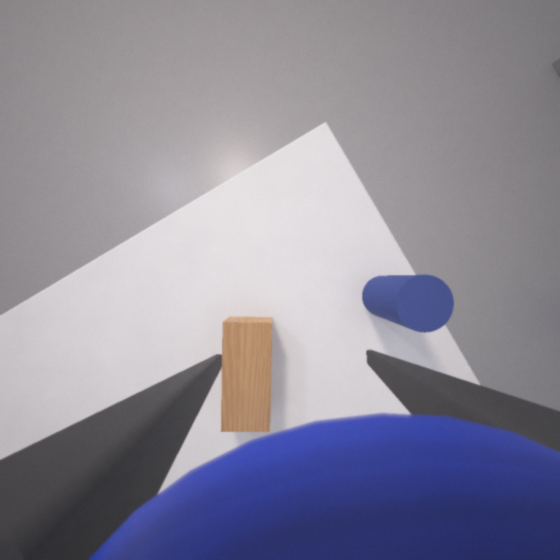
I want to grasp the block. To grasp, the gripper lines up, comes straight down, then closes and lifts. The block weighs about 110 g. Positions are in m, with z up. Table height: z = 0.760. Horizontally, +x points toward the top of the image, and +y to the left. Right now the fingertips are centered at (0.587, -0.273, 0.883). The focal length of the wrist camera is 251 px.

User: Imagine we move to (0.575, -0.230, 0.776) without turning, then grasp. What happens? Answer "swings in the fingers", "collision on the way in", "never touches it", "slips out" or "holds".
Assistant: holds

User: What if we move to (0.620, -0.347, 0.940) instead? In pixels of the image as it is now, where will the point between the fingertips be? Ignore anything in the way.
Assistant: (486, 320)

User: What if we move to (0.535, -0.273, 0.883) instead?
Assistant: (294, 439)
